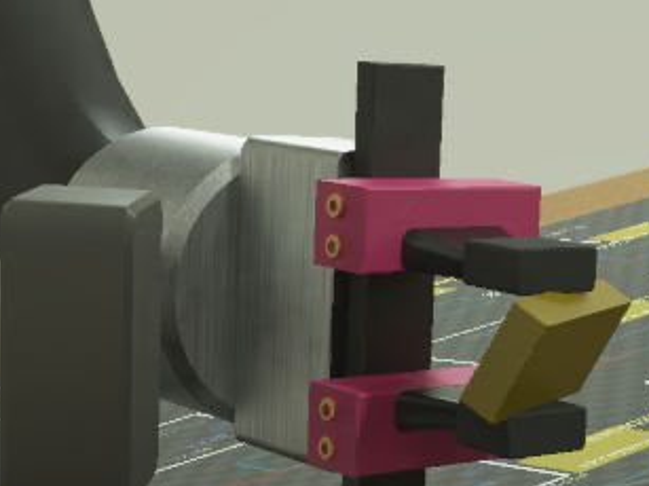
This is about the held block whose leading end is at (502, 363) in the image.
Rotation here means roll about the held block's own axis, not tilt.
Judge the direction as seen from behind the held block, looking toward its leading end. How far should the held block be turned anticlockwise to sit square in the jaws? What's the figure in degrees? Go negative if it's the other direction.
-28

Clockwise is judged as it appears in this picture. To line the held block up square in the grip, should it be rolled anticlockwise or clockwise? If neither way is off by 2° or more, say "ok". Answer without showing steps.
Anticlockwise
